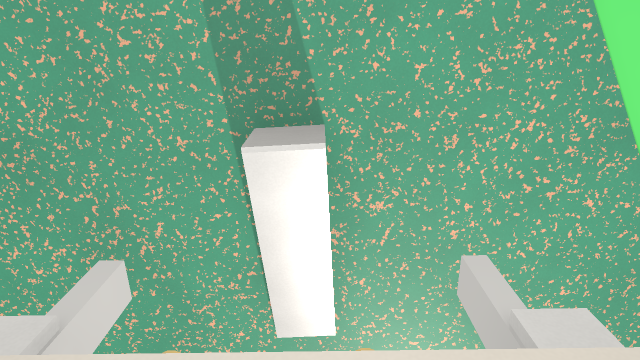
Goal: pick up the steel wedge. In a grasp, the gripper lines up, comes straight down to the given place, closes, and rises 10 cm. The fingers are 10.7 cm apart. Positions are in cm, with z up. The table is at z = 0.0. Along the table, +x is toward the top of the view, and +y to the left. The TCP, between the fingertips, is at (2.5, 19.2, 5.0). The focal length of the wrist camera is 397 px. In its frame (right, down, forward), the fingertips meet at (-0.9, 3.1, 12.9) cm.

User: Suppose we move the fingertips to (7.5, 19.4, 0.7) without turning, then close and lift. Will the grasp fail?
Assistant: Yes

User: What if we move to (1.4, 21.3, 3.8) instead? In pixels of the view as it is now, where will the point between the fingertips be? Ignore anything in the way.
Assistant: (237, 284)
